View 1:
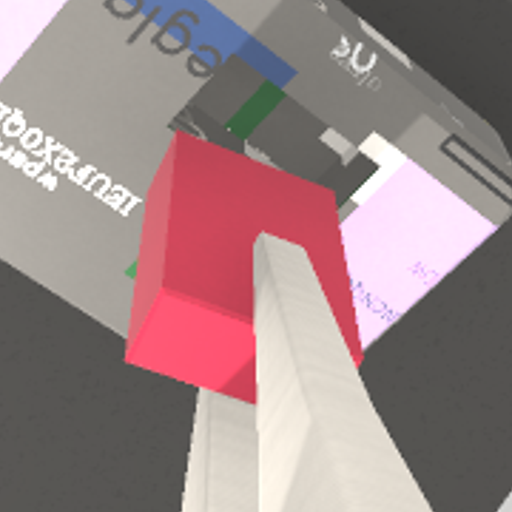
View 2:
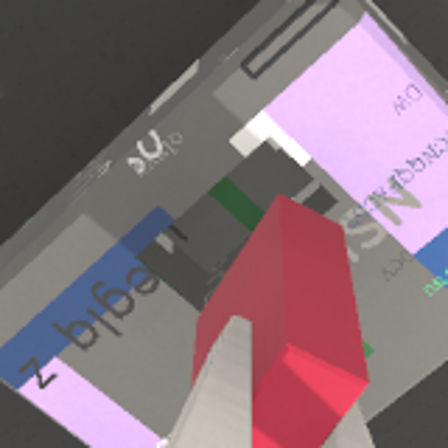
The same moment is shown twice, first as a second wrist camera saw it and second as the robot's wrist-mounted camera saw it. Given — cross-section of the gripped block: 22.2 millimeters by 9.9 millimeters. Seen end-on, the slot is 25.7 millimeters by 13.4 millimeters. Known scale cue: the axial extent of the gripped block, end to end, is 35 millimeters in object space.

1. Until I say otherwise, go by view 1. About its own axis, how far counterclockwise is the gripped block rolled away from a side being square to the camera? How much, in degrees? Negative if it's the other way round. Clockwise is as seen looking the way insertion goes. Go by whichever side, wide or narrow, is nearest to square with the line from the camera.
-25
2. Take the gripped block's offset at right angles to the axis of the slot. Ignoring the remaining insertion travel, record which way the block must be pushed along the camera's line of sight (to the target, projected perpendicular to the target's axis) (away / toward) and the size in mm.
Toward, 4.7 mm
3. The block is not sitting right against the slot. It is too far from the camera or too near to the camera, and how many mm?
Too far from the camera, by 4.7 mm.
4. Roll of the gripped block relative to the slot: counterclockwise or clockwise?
counterclockwise
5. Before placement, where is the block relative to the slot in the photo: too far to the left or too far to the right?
It's too far to the left.
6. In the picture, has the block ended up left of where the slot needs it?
Yes
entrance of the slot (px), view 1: [275, 146]
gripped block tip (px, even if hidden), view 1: [240, 189]
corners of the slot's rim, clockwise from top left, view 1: [232, 52], [381, 166], [314, 233], [166, 125]
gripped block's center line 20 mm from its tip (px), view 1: [242, 277]
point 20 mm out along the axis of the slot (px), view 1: [282, 227]
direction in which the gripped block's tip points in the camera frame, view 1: [-0.04, -0.42, 0.91]
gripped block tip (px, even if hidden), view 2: [268, 271]
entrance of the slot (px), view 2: [235, 229]
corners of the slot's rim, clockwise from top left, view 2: [134, 256], [269, 135], [338, 201], [204, 316]
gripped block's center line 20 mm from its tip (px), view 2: [271, 358]
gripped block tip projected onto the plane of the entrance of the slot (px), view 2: [268, 261]
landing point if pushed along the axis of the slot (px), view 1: [240, 179]
